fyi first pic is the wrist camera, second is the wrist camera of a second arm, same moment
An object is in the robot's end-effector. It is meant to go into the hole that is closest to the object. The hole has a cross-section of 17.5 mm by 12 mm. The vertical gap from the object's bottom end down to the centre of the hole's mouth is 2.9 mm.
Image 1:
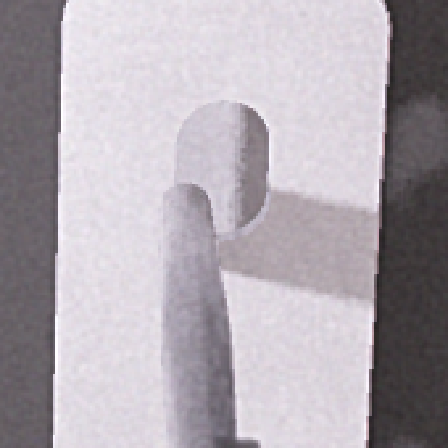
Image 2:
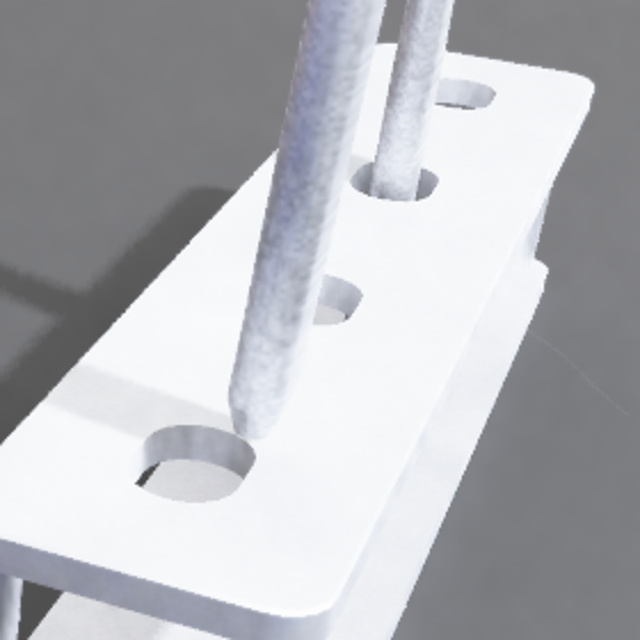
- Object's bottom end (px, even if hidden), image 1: [183, 221]
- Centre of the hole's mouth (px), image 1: [223, 171]
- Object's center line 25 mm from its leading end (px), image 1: [189, 279]
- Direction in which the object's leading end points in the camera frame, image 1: [0.12, -0.21, 0.97]
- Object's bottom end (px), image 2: [255, 426]
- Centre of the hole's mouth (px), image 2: [192, 462]
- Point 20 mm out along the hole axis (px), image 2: [218, 287]
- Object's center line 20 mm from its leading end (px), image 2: [293, 249]
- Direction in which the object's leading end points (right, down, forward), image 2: [-0.10, 0.85, 0.51]
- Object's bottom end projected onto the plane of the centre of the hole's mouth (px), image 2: [251, 449]
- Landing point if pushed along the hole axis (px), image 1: [182, 216]
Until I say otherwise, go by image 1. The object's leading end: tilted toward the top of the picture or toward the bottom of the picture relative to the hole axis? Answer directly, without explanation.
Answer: Up
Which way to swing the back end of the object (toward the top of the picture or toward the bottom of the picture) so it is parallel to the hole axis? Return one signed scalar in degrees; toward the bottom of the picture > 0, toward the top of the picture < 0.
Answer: -3
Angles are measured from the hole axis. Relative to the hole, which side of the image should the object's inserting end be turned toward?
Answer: Left
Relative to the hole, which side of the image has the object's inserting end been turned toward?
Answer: Right
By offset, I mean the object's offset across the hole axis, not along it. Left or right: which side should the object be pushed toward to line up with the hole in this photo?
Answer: right
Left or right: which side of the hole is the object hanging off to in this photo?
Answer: left
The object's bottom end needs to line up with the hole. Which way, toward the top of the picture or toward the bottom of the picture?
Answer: Up
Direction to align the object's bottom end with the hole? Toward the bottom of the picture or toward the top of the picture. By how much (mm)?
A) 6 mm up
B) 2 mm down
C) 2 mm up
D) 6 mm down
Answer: A
